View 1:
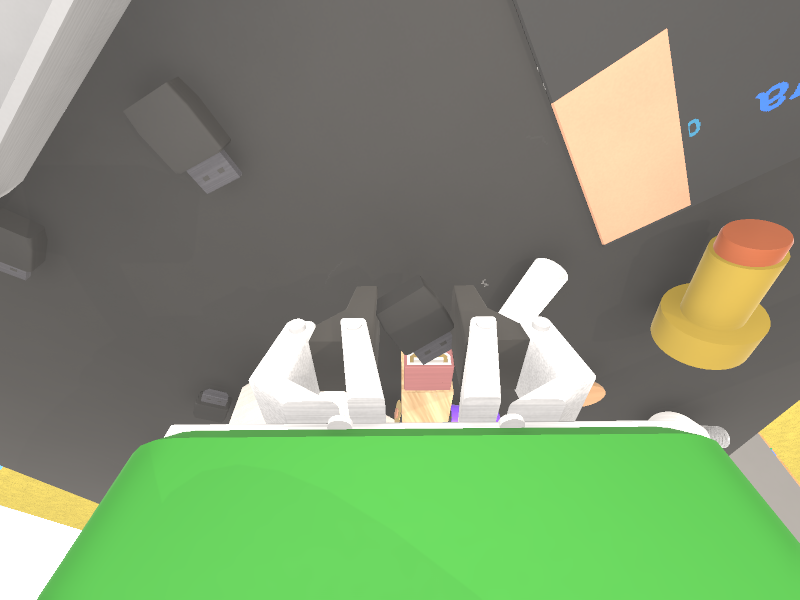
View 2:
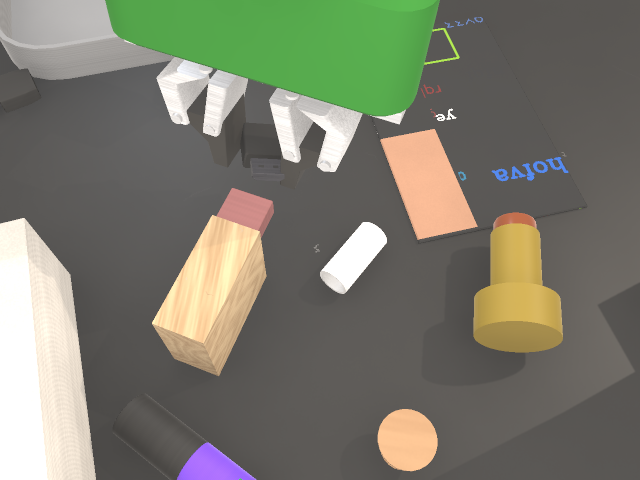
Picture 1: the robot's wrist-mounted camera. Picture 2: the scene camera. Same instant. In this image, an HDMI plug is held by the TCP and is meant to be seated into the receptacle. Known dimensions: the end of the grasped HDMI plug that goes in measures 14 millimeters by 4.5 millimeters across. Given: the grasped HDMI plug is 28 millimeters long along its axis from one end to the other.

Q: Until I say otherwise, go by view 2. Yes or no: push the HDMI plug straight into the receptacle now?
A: No. Swing the HDMI plug's back end 26.0 deg right and 17.7 deg toward the camera, pivoting on its tip. Roll it 12.3 deg clockwise, as seen from its back end. Move the HDMI plug 0.1 cm left and 0.5 cm away from the camera. Then slide it straight in.
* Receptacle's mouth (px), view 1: [428, 357]
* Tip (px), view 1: [439, 351]
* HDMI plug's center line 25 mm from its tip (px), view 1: [403, 301]
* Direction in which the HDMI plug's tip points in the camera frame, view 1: [0.51, 0.69, 0.51]
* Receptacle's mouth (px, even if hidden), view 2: [253, 199]
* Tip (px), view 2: [268, 177]
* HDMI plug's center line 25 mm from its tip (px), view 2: [262, 135]
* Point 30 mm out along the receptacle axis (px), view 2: [281, 146]
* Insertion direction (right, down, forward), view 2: [-0.36, 0.81, -0.46]
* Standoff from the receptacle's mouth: 1.0 cm
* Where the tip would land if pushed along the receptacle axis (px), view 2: [259, 195]
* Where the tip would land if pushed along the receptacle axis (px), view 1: [437, 367]
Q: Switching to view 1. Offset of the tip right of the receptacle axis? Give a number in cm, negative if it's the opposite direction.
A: 0.4
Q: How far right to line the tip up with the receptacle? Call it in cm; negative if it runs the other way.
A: -0.4
